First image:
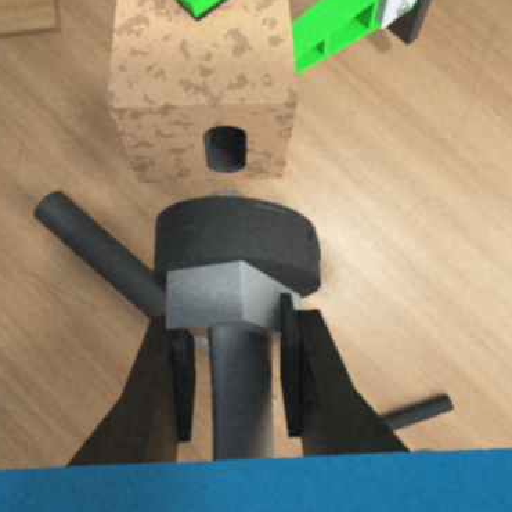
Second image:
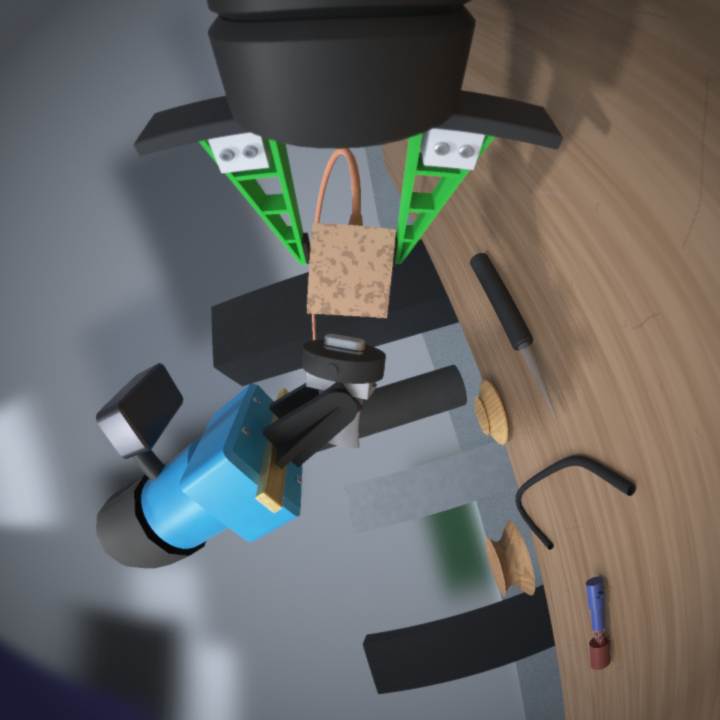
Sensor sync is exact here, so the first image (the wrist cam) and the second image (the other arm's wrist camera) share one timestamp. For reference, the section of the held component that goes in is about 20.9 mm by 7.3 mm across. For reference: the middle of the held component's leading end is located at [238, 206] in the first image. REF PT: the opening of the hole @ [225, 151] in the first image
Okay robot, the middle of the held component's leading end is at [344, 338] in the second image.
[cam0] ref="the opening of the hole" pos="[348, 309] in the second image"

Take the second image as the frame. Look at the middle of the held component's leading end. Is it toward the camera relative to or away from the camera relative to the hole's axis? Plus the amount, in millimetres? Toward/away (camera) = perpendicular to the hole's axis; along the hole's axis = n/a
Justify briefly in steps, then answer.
The second image: leading end at [344, 338], hole at [348, 309]
The first image: leading end at [238, 206], hole at [225, 151]
Let g be the gap along the axis, d the offset away from the second image's camera, and s the offset to the right in the second image
s ≈ -0.8 mm
In the second image it looks 14.3 mm out along the axis: 0.98 g - 0.2 d = 14.3
In the first image it looks 2.6 mm across the axis (right is positive): -0.99 d + 0.11 s = 2.6
Solving: g = 14.0 mm, d = -2.7 mm
So: Toward, 2.7 mm
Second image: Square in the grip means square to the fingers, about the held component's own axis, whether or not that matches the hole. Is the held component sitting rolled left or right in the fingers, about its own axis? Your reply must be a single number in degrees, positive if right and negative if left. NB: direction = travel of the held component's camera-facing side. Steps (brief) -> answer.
Across its leading end, its midline runs from [326, 334] to [363, 341]
Square in the fingers, that would run from [324, 337] to [364, 339]
So it's rolled about 24° left
So: -24
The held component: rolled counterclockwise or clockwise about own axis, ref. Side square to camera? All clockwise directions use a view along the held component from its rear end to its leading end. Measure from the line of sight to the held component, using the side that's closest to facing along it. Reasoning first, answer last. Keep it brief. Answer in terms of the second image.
Across its leading end, its midline runs from [326, 334] to [363, 341]
Square to the camera, that would run from [324, 336] to [364, 339]
So it's rolled about 19° counterclockwise
So: Counterclockwise
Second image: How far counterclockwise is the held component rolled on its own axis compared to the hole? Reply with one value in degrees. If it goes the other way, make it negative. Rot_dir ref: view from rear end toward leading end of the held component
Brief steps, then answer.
Across its leading end, its midline runs from [326, 334] to [363, 341]
Matched to the hole, that would run from [324, 337] to [364, 339]
So it's rolled about 24° counterclockwise
So: 24
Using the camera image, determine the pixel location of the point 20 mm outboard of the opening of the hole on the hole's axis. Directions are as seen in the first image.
[227, 234]
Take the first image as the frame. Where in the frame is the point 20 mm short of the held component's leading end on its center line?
[241, 300]
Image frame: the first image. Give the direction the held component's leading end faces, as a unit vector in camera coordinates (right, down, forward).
[-0.04, -0.90, 0.44]
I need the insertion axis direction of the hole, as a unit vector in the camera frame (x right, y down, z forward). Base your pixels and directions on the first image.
[-0.04, -0.90, 0.44]
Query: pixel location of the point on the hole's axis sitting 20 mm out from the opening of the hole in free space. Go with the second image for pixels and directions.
[345, 347]
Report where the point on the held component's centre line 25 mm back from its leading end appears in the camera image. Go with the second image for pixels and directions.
[341, 384]
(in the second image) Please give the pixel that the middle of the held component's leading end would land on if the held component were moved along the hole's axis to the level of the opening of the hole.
[346, 310]
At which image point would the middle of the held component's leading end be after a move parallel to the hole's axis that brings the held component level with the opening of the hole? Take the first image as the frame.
[237, 148]
